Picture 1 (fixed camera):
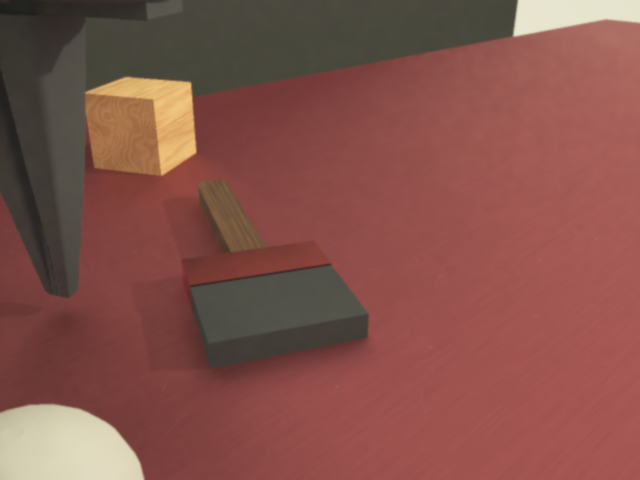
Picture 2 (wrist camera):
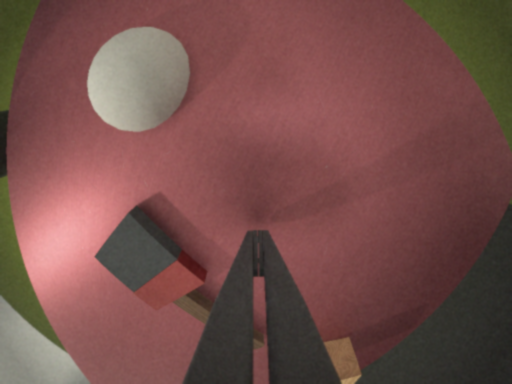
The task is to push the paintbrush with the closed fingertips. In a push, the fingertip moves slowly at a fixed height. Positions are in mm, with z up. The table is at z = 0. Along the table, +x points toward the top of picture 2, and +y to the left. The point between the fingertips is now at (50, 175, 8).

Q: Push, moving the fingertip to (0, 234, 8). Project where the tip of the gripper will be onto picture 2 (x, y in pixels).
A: (180, 285)

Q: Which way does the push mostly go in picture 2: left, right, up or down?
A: left

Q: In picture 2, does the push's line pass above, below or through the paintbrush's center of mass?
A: Through it

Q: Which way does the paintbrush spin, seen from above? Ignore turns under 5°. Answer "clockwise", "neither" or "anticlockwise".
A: neither

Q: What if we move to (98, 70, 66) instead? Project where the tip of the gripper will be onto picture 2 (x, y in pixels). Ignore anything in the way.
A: (484, 194)

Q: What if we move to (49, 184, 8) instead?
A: (242, 234)
